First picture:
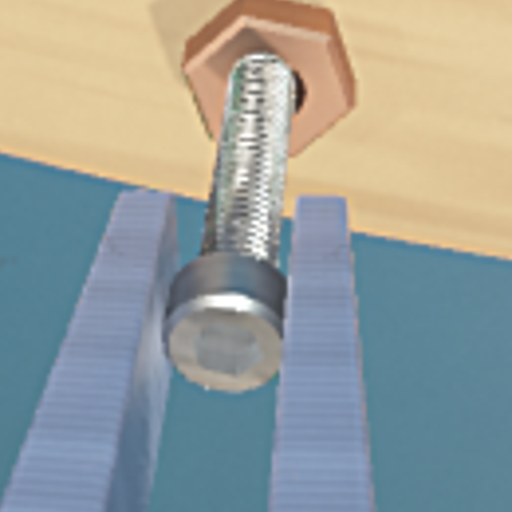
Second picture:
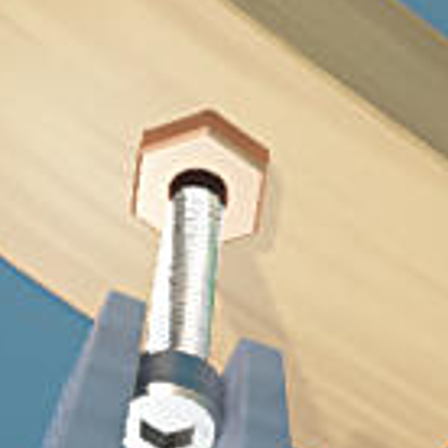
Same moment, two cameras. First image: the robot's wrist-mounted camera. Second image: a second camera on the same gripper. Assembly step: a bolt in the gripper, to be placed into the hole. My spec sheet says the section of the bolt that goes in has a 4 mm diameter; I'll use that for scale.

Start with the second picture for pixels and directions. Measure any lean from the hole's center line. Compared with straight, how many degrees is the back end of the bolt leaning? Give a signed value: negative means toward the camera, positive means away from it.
+2°
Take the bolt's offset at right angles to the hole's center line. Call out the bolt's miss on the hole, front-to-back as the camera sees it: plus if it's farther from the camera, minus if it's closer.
+1.1 mm
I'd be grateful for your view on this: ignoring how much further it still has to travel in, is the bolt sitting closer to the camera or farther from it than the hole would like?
farther
